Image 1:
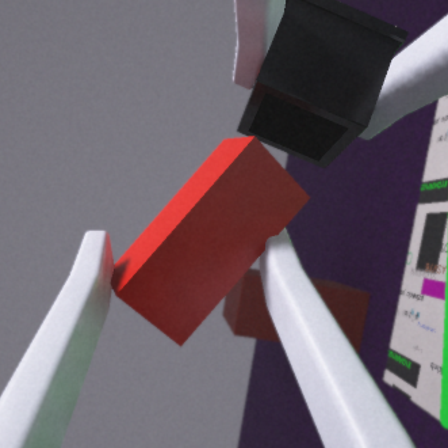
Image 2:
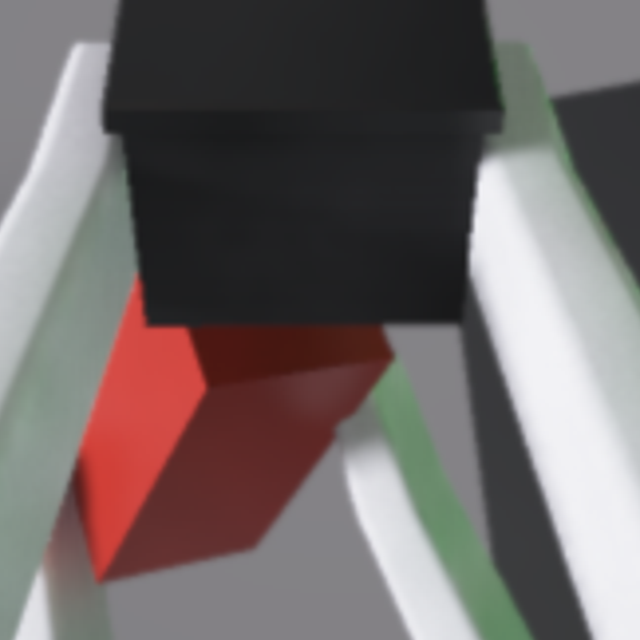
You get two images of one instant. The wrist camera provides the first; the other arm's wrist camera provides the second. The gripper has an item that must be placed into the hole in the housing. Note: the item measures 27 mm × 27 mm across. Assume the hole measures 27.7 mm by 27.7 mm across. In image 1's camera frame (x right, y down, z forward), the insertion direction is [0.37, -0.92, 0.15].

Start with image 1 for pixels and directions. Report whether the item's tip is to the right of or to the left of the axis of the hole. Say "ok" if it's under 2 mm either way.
left
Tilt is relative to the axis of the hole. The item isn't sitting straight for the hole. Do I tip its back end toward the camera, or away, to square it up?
Toward
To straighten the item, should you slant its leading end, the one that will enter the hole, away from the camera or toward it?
away
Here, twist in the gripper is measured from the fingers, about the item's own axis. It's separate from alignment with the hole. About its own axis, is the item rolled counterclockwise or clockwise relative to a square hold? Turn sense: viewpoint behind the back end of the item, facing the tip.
clockwise
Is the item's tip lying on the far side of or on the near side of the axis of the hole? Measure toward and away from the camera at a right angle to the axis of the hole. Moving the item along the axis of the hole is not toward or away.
far side
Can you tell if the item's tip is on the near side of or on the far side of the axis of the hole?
far side
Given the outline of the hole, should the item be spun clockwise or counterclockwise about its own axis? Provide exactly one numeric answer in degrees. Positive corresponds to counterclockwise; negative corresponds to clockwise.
+21
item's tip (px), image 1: (265, 167)
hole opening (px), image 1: (294, 130)
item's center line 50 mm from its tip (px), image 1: (166, 280)
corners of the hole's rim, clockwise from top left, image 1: (265, 92), (349, 128), (318, 161), (248, 131)
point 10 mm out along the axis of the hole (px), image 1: (284, 156)
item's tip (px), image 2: (271, 283)
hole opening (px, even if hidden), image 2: (303, 217)
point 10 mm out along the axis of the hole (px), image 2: (303, 274)
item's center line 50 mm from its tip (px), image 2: (174, 455)
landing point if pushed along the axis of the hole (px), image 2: (269, 202)
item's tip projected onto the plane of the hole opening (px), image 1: (280, 128)
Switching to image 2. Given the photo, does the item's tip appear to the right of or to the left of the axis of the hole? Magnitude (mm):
left, 4.2 mm
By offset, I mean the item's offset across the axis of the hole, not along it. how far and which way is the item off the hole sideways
4.2 mm left
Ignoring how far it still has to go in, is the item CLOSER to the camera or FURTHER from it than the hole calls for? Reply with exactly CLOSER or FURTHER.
FURTHER
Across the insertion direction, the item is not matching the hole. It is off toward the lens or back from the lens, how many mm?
Back from the lens, 2.9 mm.
